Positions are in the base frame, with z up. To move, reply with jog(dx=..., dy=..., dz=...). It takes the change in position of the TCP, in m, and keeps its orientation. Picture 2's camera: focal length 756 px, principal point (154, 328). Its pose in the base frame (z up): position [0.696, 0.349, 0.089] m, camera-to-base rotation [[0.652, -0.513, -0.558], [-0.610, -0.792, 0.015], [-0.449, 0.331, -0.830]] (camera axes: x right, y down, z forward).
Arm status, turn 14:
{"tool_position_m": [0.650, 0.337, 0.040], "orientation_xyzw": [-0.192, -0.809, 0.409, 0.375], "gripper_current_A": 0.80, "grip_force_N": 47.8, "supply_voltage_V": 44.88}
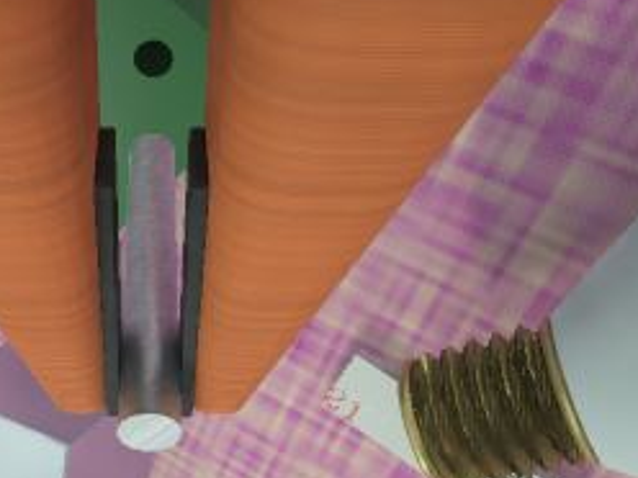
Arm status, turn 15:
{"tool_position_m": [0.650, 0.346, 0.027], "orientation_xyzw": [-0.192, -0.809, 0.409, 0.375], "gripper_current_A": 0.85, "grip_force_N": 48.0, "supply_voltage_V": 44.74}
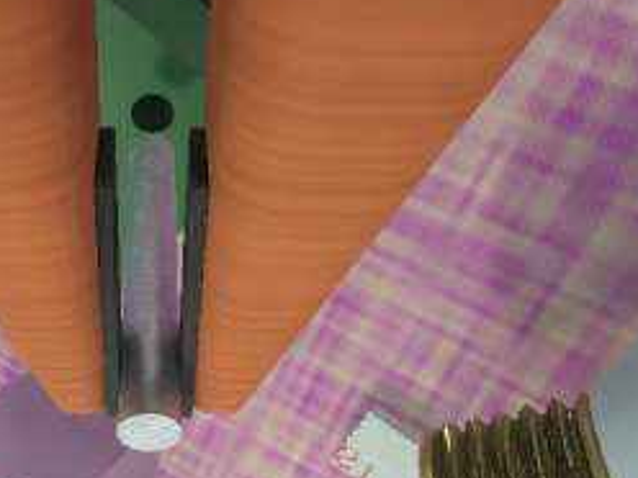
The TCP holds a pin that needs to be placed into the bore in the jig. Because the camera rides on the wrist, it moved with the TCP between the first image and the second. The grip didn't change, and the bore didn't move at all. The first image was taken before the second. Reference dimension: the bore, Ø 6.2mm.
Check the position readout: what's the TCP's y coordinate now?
0.346 m
